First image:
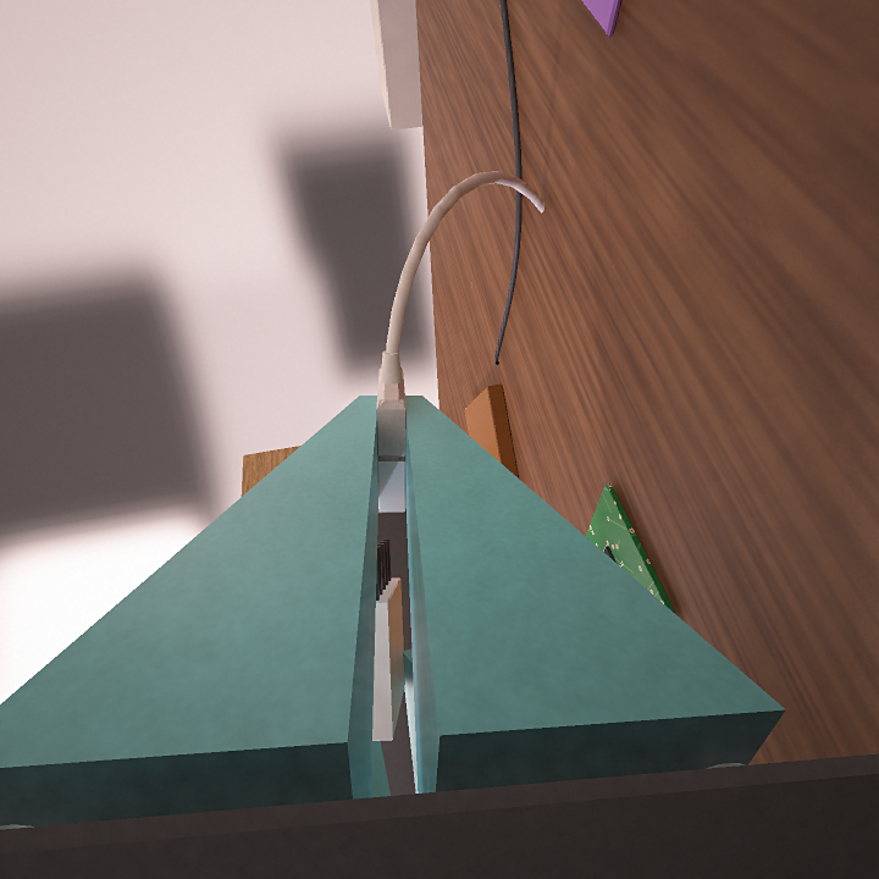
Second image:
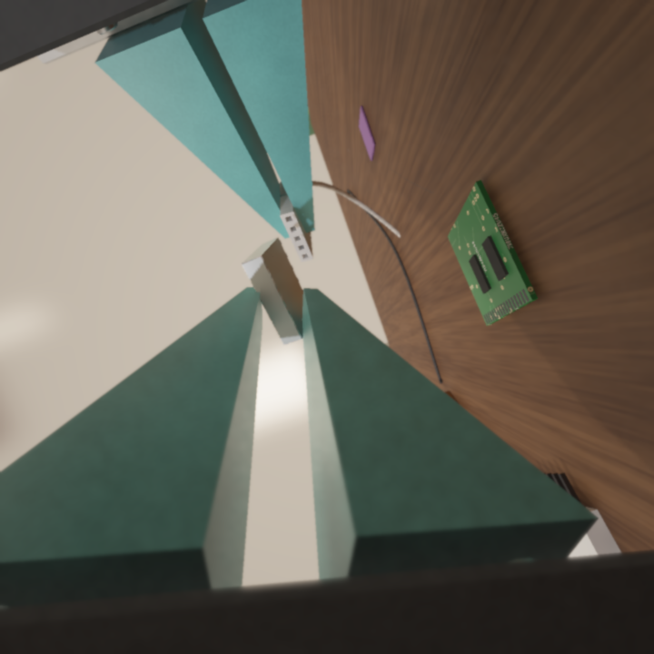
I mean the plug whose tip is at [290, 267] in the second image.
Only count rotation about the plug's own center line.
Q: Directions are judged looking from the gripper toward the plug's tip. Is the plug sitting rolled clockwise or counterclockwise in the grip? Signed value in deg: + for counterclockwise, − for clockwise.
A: 26.0
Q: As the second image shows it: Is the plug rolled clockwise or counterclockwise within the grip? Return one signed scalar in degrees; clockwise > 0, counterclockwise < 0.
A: -26.0
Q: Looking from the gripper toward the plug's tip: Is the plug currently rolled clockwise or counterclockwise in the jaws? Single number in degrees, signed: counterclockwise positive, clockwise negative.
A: 26.0
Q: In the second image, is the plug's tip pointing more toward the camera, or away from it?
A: away
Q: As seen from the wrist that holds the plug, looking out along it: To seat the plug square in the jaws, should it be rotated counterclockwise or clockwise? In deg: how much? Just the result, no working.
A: 26.0° clockwise
